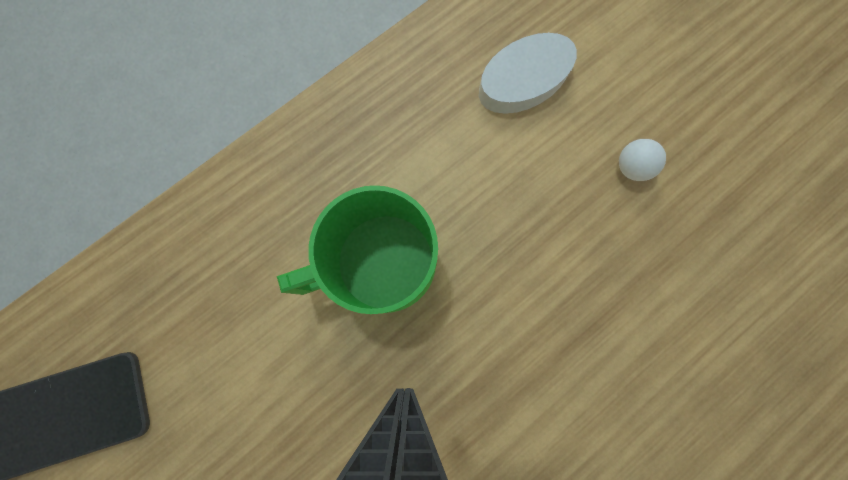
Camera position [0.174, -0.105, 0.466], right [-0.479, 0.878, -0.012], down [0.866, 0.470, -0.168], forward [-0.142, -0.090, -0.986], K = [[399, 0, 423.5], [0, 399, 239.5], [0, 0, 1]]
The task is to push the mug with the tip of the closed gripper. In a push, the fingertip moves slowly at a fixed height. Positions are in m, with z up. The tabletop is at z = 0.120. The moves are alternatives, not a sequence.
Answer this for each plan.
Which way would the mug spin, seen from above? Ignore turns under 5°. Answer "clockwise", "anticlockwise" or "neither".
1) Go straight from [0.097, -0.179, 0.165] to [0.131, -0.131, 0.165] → clockwise
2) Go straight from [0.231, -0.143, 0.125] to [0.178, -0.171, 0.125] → clockwise
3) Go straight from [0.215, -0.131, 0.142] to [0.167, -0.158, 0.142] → neither
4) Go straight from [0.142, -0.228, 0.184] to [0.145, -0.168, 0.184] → clockwise
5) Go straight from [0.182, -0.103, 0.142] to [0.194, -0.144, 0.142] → clockwise
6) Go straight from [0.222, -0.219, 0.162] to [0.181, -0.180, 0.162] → neither
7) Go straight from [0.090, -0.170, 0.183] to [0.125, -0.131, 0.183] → clockwise
